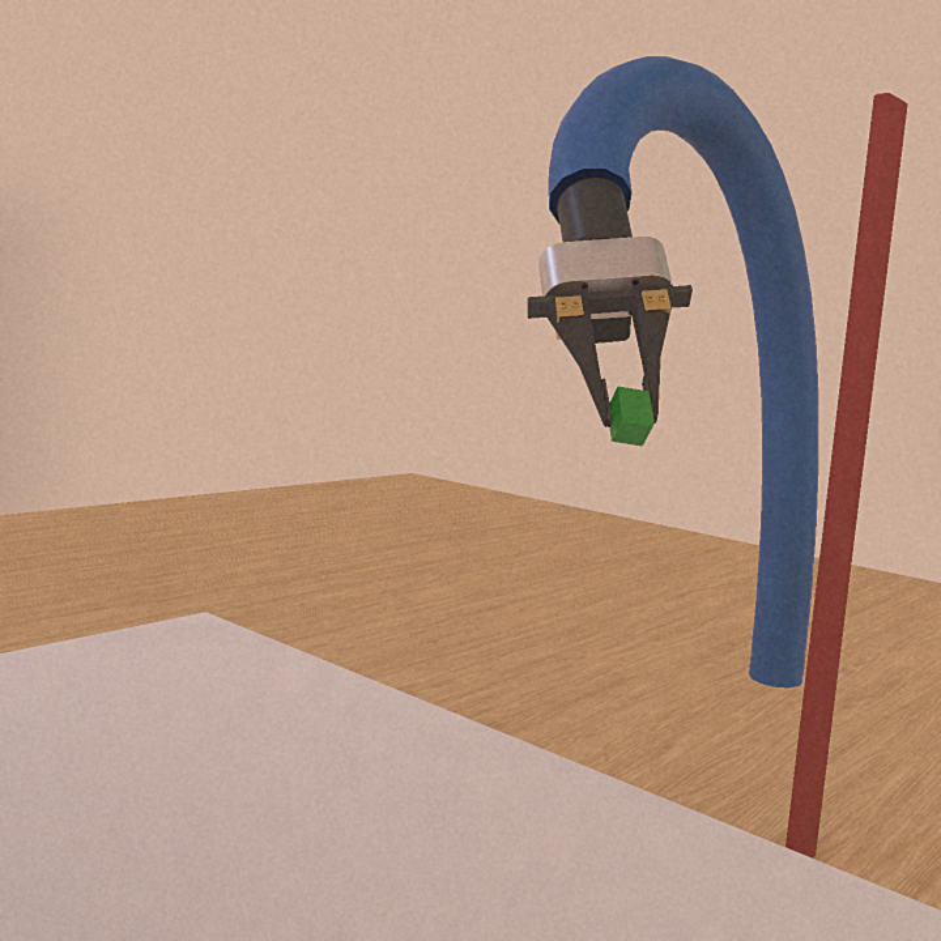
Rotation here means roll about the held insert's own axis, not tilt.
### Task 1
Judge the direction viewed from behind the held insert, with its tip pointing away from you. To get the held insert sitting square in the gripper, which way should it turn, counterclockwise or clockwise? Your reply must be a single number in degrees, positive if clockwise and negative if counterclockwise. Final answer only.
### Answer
+16

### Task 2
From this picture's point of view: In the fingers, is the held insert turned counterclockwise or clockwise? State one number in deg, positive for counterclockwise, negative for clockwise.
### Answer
-16

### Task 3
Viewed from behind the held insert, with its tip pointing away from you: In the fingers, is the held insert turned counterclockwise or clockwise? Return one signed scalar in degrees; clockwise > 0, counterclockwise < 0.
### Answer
-16
